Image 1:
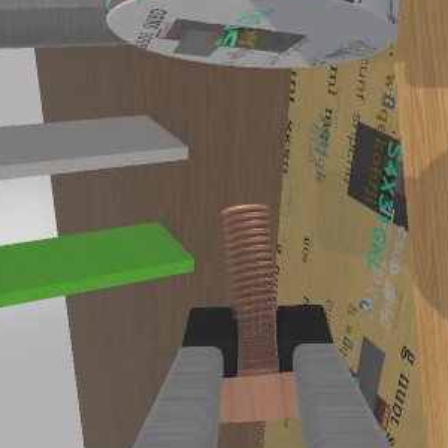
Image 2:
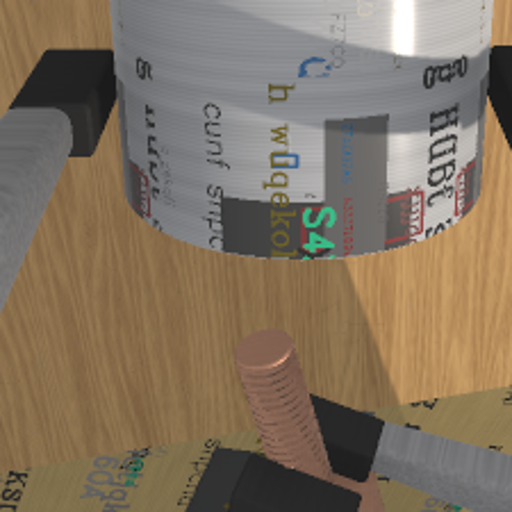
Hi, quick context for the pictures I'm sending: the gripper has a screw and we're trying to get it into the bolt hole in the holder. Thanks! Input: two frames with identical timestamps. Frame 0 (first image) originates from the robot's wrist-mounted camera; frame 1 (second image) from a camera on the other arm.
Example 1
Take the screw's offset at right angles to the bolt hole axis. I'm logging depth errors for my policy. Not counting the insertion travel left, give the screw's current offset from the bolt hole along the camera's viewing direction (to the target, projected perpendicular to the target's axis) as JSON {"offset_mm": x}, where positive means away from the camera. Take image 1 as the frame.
{"offset_mm": 5}
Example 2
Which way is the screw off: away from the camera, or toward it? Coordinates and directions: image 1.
away
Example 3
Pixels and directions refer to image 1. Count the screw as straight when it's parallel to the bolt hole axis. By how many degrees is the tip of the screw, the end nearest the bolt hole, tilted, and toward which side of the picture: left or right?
8.0° to the left
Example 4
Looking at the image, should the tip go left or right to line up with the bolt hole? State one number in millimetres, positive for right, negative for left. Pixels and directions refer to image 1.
0
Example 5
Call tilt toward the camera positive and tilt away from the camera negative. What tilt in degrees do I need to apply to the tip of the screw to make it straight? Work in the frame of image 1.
+11.2°
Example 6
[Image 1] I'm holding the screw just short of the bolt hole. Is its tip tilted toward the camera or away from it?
Away from the camera.
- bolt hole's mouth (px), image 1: (251, 38)
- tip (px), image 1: (244, 209)
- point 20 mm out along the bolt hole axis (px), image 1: (246, 153)
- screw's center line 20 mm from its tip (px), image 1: (254, 309)
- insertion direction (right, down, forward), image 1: [0.04, -0.98, -0.22]
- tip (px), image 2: (262, 347)
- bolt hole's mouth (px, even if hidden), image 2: (292, 175)
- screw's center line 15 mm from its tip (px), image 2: (285, 418)
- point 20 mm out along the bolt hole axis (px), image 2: (293, 295)
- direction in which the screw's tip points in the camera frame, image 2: [-0.24, -0.87, -0.43]
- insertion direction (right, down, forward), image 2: [-0.01, -0.93, -0.37]
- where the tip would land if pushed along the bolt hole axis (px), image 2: (258, 171)
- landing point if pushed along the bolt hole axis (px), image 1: (251, 45)
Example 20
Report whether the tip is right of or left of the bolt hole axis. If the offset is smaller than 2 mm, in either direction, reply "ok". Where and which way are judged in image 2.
left
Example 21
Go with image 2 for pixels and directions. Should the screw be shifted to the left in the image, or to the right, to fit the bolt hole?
It should be shifted to the right.
